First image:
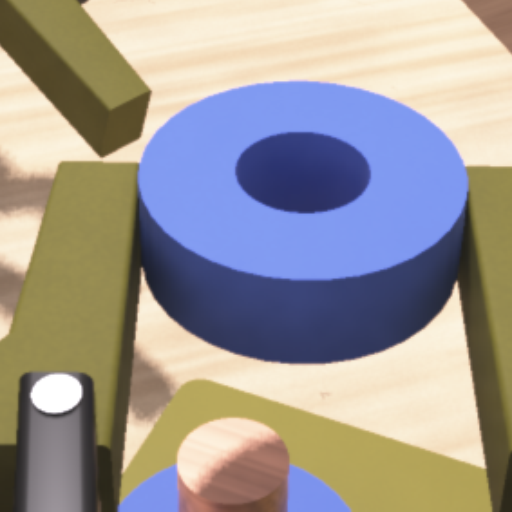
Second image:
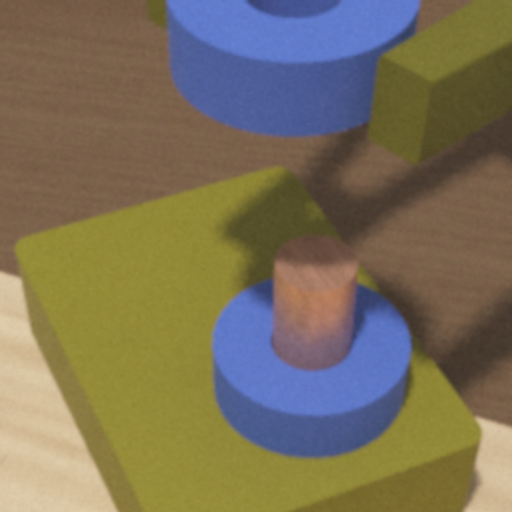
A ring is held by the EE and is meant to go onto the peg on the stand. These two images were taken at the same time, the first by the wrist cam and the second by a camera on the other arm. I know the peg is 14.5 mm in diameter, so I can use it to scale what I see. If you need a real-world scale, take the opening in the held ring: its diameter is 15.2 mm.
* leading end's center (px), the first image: (299, 254)
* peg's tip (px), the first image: (233, 459)
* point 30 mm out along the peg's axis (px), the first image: (234, 283)
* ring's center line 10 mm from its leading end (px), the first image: (302, 185)
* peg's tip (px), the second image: (316, 262)
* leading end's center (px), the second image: (290, 64)
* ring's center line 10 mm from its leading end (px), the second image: (292, 2)
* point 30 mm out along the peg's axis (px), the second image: (325, 112)
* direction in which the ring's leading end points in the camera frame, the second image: [-0.01, 0.59, 0.80]
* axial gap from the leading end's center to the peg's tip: 34.8 mm
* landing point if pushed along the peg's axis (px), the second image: (284, 241)
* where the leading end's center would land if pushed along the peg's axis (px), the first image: (292, 461)

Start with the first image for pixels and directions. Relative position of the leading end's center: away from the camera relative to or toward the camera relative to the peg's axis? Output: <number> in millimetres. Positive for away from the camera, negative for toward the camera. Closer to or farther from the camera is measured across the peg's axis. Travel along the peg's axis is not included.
-0.2

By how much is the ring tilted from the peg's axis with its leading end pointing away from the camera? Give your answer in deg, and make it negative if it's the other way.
0
